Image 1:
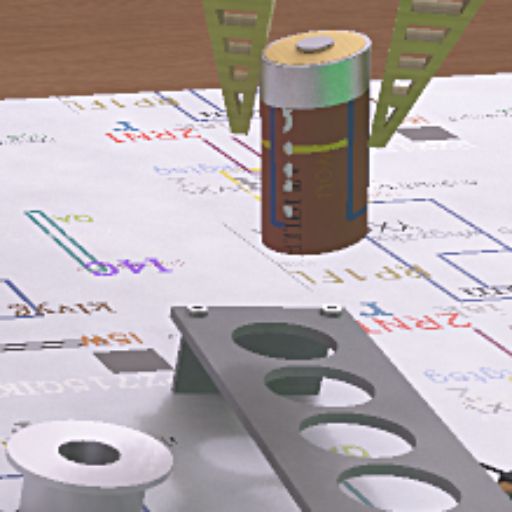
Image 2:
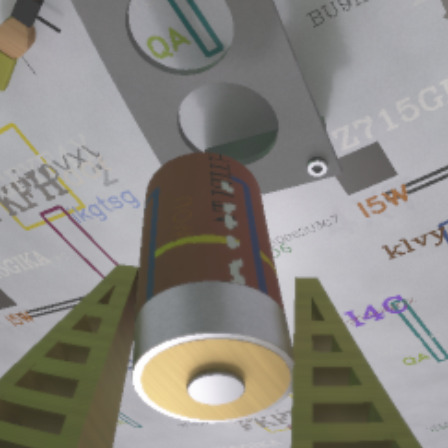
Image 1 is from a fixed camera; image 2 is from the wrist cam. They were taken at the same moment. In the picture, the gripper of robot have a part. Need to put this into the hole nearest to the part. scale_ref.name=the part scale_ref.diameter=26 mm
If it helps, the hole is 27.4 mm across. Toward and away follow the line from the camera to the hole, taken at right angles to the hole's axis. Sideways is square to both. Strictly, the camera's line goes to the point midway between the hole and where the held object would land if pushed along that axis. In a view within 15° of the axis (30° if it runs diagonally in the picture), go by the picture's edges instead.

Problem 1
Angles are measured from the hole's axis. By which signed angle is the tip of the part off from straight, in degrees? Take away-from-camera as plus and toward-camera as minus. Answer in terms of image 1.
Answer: +5°
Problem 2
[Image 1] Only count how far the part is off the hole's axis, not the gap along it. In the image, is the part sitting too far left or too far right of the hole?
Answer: Right
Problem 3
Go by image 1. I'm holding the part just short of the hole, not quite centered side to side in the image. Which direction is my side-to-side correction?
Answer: Leftward.
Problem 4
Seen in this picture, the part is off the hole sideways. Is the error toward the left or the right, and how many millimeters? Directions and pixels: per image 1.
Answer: Toward the right, 1.8 mm
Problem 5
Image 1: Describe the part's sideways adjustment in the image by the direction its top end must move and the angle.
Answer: Right, 11°
